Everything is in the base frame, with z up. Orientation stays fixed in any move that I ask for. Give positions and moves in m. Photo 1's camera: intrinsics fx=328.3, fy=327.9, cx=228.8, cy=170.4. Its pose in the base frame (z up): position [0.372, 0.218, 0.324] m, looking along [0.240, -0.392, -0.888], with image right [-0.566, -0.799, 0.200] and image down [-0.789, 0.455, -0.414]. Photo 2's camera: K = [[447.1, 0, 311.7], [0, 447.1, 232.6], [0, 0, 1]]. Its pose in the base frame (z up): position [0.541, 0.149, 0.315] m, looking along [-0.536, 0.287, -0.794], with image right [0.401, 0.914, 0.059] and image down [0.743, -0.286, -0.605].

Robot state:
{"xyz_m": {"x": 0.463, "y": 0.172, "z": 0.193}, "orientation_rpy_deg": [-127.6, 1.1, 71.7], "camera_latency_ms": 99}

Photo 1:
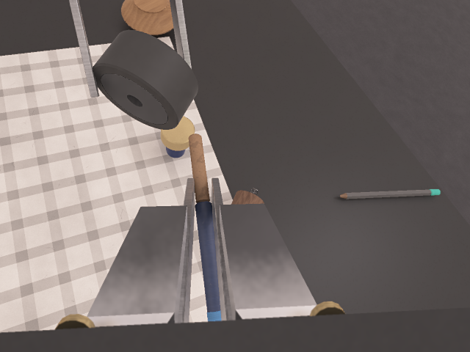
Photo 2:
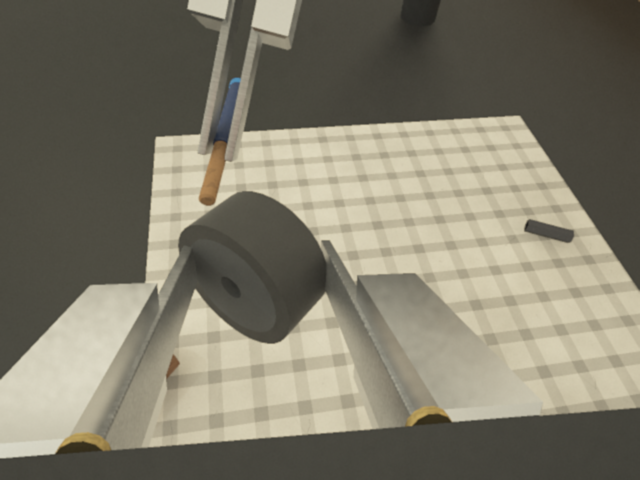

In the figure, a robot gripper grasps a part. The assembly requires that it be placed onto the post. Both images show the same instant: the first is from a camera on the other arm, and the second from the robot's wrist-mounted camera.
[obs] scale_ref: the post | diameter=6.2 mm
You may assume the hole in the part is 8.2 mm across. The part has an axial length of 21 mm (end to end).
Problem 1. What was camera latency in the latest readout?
99 ms

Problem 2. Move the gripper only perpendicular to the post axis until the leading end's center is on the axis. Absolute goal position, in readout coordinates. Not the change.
{"x": 0.452, "y": 0.149, "z": 0.194}
